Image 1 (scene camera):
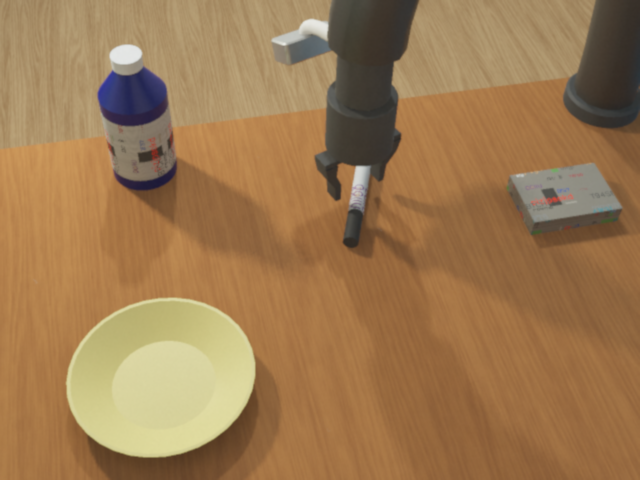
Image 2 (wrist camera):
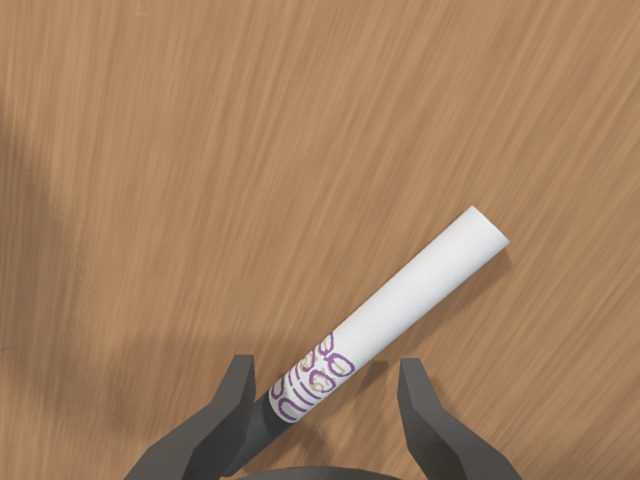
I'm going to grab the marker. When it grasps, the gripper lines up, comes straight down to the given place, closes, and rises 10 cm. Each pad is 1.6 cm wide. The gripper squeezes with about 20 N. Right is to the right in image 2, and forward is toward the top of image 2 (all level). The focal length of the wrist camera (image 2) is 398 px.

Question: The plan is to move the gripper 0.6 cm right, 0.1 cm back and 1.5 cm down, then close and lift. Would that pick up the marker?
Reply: Yes.

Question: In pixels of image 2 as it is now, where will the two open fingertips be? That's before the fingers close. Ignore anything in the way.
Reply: (278, 350) and (407, 353)

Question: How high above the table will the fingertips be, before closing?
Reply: 0.6 cm

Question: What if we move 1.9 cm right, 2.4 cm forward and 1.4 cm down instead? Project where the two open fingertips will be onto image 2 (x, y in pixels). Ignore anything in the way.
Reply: (314, 292) and (454, 295)
